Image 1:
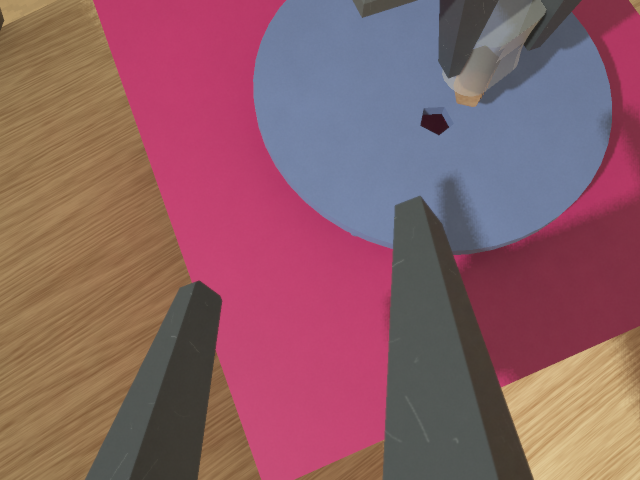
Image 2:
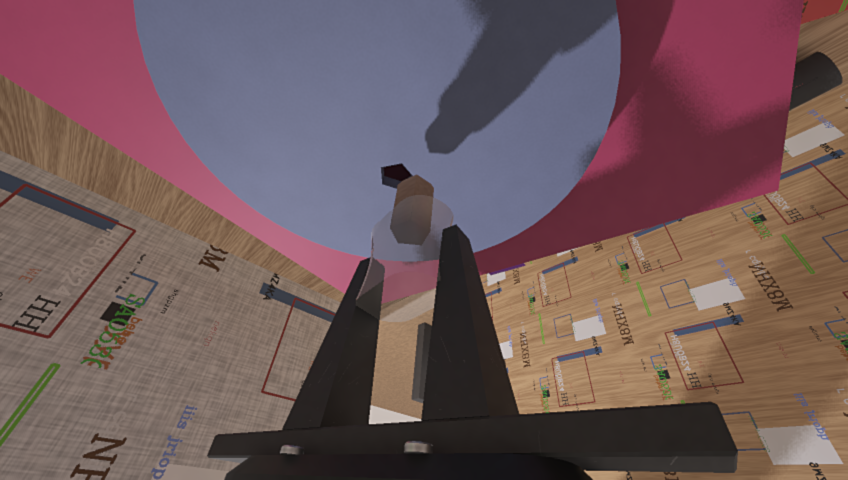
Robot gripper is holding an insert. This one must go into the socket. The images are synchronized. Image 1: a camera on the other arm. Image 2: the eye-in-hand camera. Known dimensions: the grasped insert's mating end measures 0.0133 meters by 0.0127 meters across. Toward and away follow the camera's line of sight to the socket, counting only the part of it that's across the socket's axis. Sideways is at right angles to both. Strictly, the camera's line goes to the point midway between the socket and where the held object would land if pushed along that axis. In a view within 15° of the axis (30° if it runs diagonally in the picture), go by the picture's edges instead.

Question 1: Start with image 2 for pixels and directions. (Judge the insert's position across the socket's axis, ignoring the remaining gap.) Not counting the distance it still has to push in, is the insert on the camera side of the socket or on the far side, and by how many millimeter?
On the camera side, 7.7 mm.
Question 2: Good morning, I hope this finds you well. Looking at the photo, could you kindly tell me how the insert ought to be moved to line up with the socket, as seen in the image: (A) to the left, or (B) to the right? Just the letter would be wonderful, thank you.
A
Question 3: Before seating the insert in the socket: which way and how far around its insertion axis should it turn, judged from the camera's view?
clockwise 17°
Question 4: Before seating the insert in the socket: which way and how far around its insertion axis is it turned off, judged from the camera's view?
counterclockwise 17°
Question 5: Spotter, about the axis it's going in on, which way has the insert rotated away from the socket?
Counterclockwise
